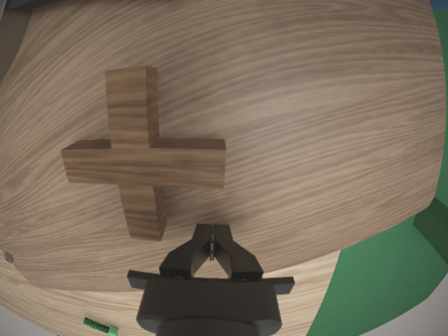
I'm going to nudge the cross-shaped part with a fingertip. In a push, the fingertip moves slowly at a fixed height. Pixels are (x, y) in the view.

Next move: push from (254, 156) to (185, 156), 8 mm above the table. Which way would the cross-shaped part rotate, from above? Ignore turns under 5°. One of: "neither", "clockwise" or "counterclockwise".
neither
